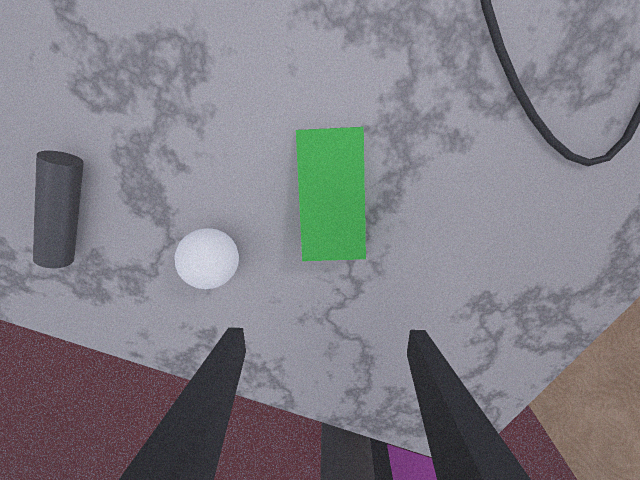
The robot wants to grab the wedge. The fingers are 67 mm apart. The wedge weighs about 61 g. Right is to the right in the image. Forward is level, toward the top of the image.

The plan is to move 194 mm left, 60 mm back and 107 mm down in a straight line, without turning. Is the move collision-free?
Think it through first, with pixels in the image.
Path of the gripper's tip: (326, 340) to (85, 302)
Height above the table: 138 mm to 31 mm
Nothing is in the way.
Answer: Yes.
